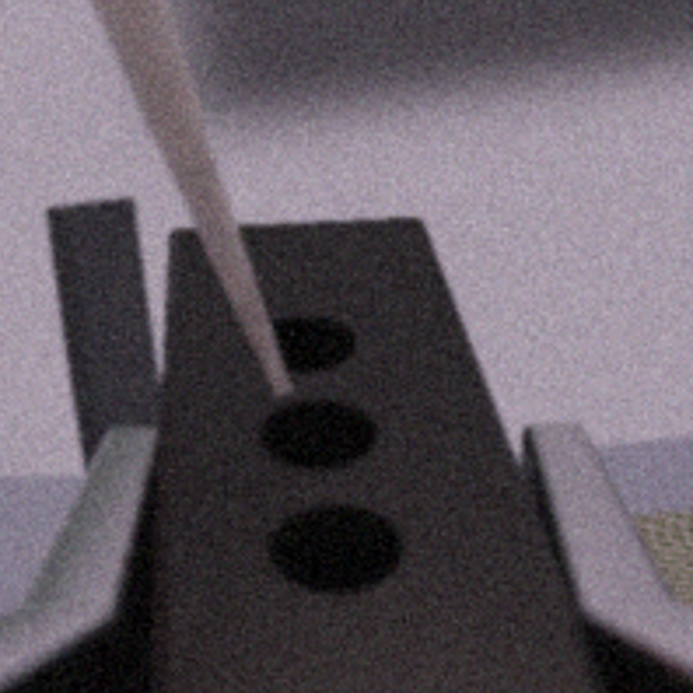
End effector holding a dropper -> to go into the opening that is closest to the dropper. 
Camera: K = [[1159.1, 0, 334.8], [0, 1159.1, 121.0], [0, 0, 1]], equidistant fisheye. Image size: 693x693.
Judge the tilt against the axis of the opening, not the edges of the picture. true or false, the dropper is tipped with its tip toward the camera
true
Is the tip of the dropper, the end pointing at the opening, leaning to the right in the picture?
Yes
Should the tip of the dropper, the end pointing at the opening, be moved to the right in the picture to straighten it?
No
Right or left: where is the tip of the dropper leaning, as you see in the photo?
right
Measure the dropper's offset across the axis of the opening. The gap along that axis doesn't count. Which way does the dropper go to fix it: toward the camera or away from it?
Toward the camera, 1 mm.
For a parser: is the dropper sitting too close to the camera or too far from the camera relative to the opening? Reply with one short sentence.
It is too far from the camera.
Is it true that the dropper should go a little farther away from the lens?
No
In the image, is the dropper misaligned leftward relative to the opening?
Yes
